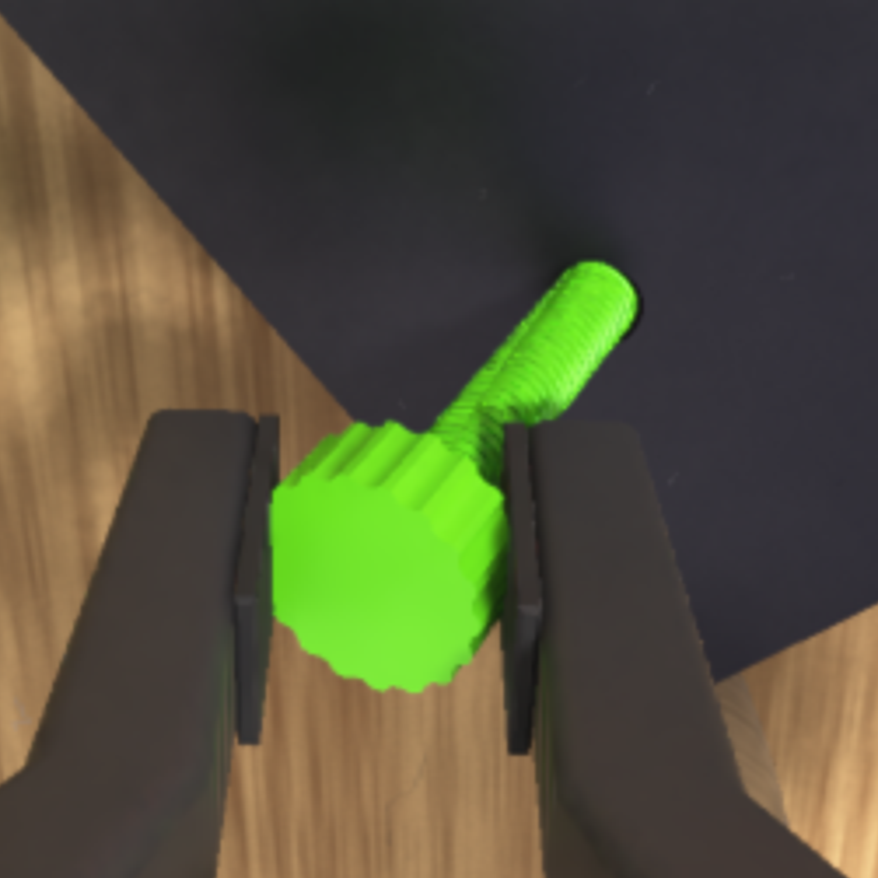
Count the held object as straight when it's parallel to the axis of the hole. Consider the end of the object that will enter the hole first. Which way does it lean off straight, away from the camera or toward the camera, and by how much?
Away from the camera, 7°
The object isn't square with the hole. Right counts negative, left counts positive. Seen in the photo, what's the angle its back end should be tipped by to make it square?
-25°
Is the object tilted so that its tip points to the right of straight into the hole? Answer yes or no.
yes
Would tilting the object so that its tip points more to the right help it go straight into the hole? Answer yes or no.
no
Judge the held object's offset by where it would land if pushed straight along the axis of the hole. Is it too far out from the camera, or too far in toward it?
Too far in toward the camera, 1.7 mm.
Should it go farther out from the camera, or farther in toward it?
Farther out from the camera, 1.7 mm.
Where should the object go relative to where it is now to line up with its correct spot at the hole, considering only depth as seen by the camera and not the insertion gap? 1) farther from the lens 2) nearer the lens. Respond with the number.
1
